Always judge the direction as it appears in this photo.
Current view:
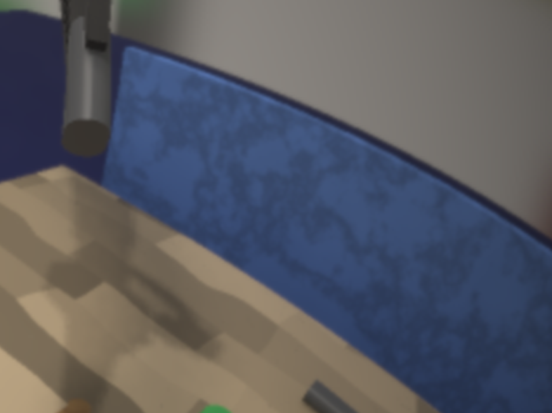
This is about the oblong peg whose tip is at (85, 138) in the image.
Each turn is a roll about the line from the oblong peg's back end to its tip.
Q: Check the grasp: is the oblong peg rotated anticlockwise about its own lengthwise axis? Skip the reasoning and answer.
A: Yes

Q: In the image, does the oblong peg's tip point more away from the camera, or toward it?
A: Toward
